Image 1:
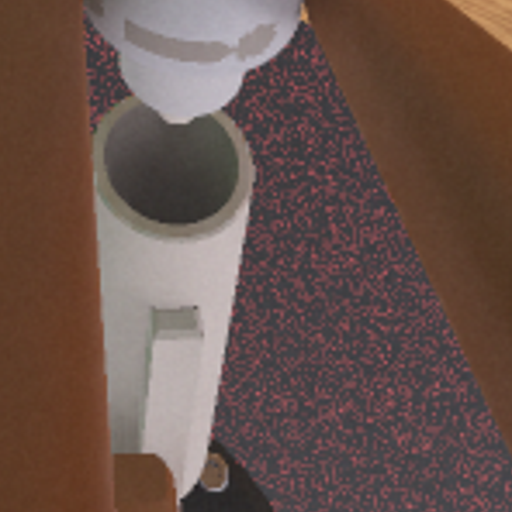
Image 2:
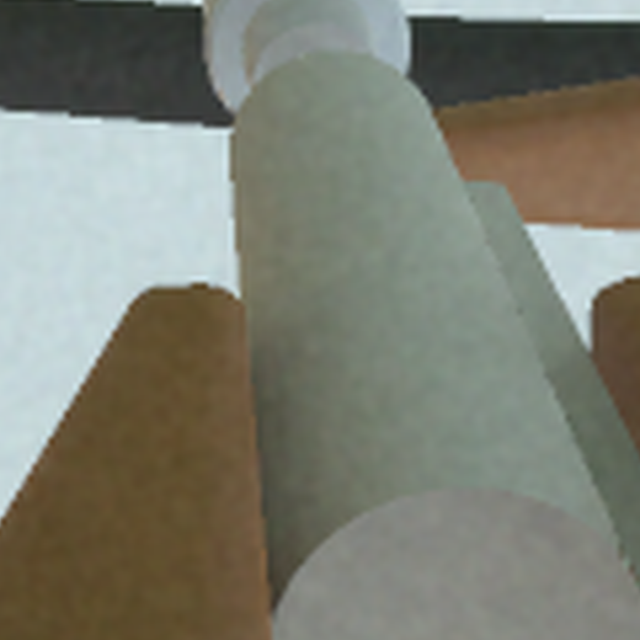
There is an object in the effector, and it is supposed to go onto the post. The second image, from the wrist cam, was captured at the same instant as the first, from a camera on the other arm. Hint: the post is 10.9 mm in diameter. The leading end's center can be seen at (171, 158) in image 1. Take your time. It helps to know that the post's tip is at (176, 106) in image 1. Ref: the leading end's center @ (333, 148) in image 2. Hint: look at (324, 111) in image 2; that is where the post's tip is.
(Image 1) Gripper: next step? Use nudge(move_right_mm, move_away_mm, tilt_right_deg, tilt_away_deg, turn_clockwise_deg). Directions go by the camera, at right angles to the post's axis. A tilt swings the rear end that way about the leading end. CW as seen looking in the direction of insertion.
nudge(0.0, 0.0, 0, 0, 0)
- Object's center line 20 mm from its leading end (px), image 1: (158, 285)
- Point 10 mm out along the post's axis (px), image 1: (169, 179)
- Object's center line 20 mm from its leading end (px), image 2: (366, 285)
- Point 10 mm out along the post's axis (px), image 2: (337, 165)
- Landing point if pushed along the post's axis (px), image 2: (324, 111)
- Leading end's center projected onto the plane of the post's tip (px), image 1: (176, 106)
